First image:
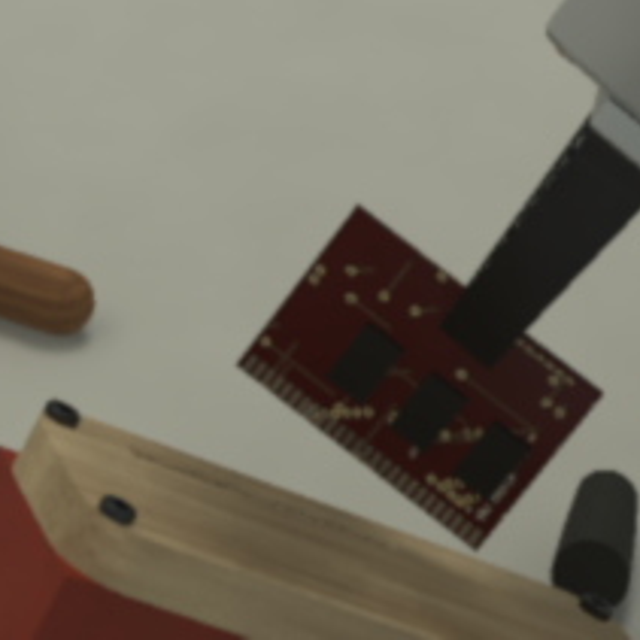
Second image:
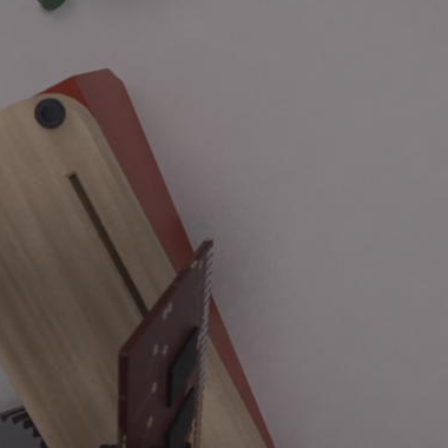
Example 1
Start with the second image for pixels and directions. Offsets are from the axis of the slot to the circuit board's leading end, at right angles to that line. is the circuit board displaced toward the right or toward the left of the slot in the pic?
toward the right
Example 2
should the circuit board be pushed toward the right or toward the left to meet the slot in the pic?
toward the left
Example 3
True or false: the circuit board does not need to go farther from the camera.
True
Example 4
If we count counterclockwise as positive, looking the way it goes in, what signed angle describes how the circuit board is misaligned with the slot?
-31°
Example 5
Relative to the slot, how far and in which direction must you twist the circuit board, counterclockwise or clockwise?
Twist it 31° counterclockwise.
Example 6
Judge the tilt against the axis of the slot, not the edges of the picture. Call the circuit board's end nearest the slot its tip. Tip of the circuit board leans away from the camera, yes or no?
No
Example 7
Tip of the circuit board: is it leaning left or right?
Right.
